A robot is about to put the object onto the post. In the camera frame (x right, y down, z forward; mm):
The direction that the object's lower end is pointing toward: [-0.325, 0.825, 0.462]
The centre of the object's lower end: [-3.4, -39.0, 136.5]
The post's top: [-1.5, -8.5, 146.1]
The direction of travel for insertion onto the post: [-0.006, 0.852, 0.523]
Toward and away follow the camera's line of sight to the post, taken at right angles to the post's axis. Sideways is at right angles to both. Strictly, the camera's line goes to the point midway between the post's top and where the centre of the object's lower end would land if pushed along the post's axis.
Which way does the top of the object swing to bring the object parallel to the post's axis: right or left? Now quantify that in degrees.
Left, 18.6 degrees
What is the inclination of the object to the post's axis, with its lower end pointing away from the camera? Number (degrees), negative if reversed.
-2.0
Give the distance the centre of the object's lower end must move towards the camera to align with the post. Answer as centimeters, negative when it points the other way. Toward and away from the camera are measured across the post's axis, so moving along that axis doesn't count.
0.78
